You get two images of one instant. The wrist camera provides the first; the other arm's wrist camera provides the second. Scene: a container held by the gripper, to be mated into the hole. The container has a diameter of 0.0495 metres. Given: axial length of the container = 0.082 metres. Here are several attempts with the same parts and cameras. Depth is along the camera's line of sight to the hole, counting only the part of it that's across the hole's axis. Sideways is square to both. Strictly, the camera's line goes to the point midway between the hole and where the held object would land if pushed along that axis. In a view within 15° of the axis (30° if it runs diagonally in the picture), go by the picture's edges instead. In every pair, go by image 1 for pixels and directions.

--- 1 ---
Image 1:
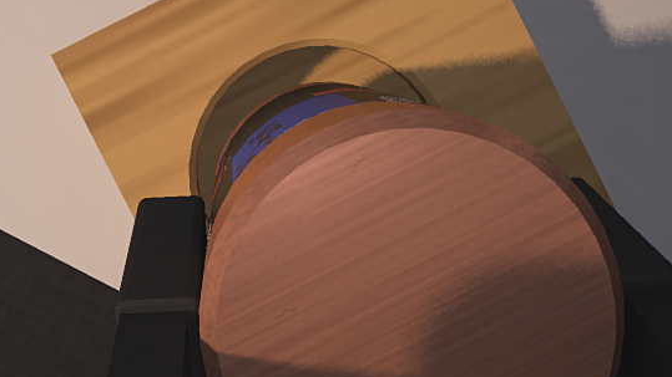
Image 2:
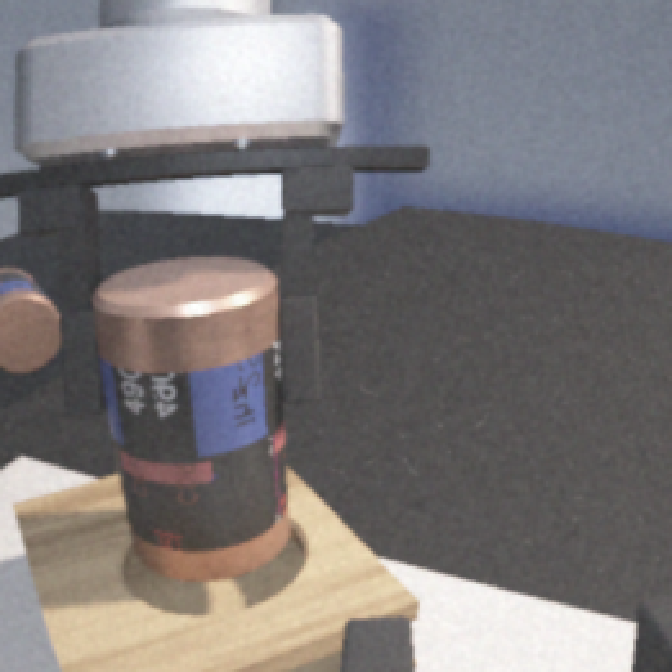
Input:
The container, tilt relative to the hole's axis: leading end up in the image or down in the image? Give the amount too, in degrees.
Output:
0°
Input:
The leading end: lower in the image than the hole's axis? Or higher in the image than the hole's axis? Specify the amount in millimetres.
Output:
Lower, 4.0 mm
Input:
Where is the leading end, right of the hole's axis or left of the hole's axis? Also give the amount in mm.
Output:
Right, 0.2 mm
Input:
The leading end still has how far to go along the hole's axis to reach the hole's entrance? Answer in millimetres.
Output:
2.8 mm

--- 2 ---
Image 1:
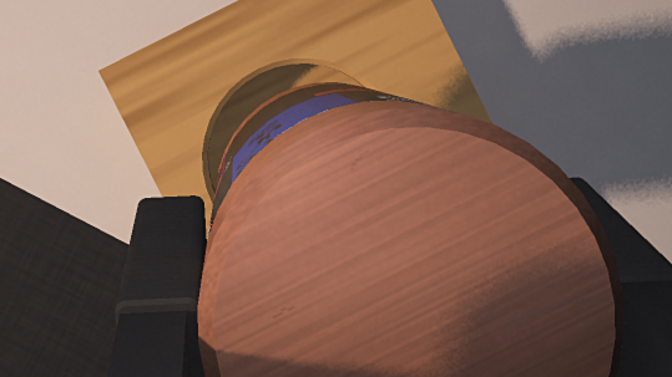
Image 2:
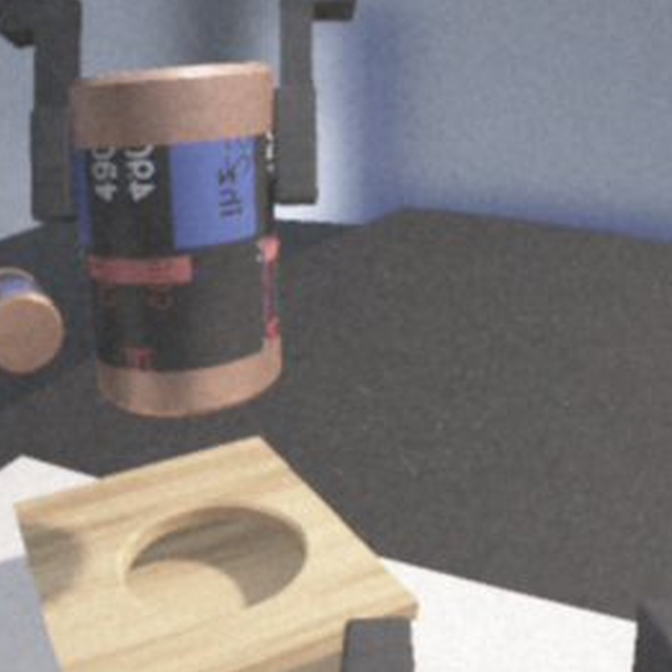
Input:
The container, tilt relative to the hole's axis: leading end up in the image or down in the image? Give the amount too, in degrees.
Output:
0°
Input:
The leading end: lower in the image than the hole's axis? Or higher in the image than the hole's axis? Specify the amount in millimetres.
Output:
Higher, 0.7 mm
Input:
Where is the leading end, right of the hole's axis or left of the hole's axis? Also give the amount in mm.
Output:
0.0 mm
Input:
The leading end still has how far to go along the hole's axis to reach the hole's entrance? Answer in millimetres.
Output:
58.2 mm

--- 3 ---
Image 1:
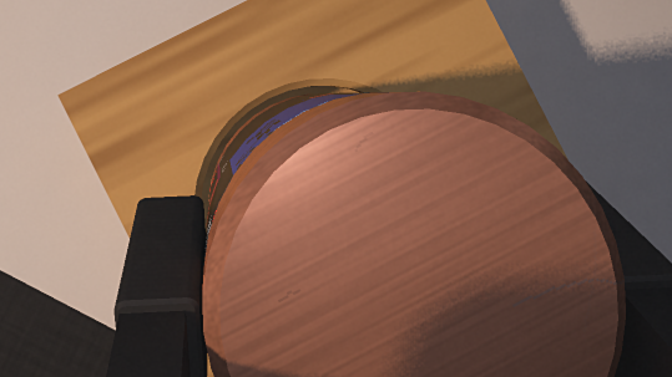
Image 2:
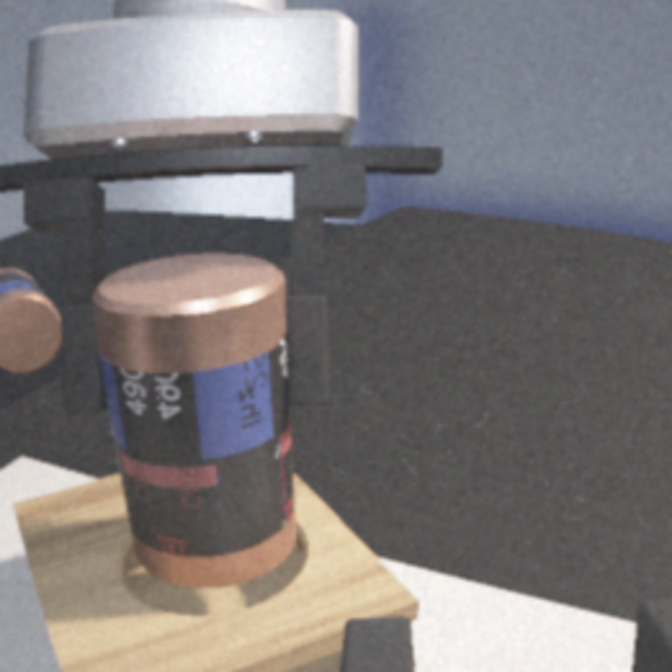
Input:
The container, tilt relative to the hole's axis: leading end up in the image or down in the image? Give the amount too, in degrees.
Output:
0°
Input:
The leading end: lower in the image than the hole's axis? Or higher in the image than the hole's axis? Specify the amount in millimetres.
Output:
Higher, 2.0 mm
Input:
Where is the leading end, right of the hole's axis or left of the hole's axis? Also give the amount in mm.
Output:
Left, 2.0 mm
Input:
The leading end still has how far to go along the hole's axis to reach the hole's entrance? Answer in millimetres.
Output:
5.3 mm

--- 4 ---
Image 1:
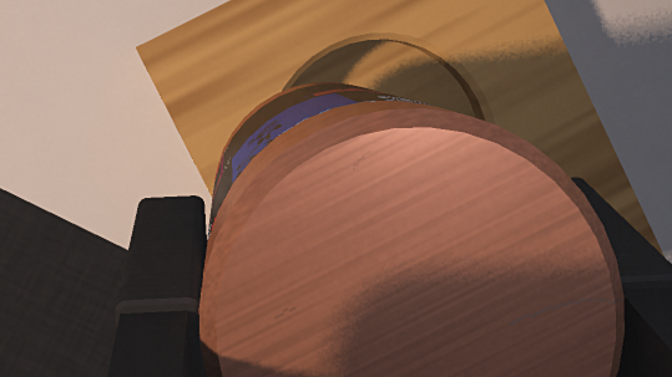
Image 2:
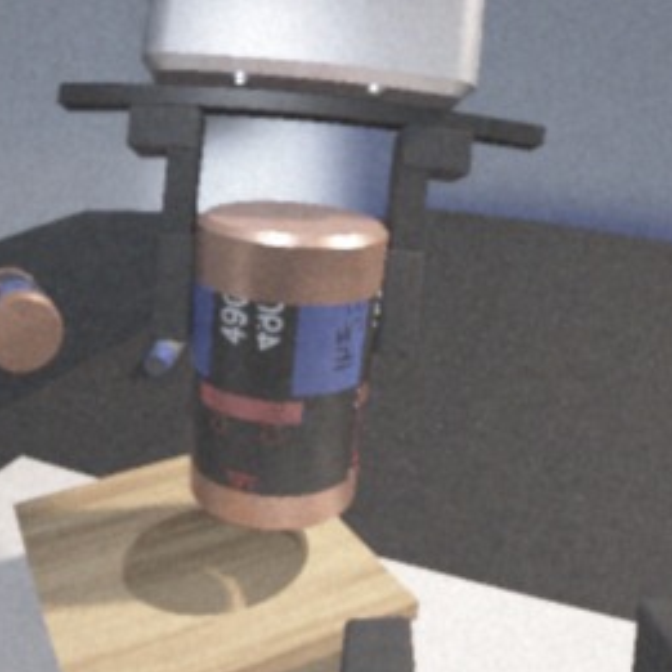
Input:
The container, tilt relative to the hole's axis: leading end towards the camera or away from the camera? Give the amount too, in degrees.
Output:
Away, 6°
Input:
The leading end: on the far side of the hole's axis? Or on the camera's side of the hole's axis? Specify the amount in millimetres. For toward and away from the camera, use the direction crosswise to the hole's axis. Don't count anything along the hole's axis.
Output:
Camera's side, 14.3 mm
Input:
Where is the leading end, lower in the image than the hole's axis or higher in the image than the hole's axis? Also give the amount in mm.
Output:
Lower, 14.4 mm
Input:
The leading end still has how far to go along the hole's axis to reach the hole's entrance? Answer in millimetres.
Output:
18.5 mm

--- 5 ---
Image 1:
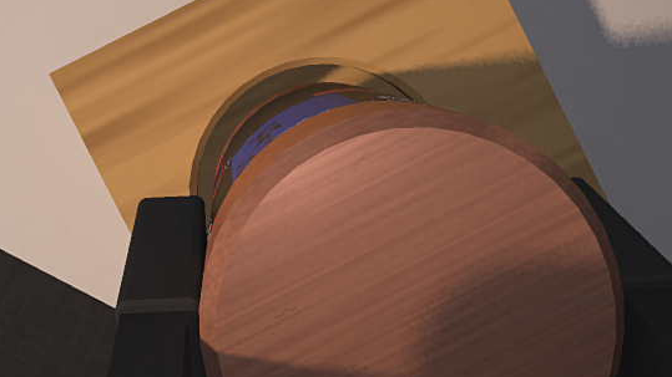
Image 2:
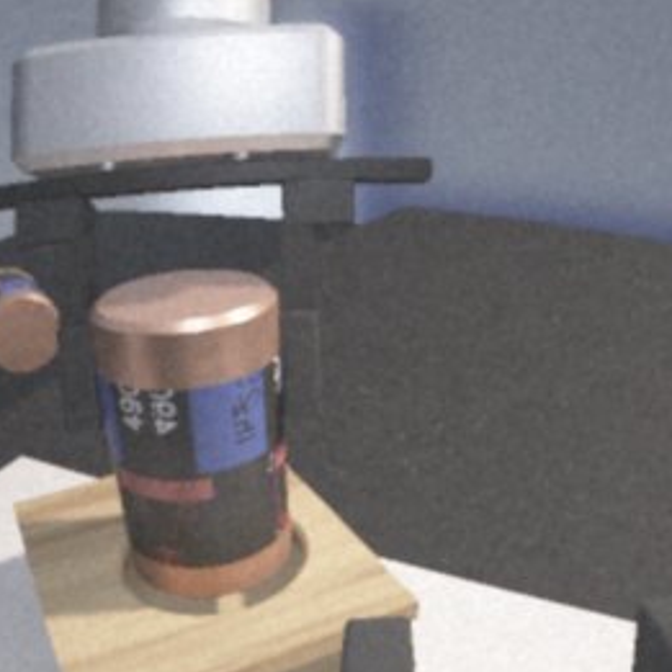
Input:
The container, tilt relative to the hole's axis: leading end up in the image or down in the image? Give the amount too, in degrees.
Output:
0°
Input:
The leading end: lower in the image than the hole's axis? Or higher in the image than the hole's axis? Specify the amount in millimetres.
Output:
0.0 mm
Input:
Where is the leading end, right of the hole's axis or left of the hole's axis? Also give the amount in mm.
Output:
0.0 mm
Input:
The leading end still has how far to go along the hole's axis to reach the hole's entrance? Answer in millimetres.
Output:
0.1 mm
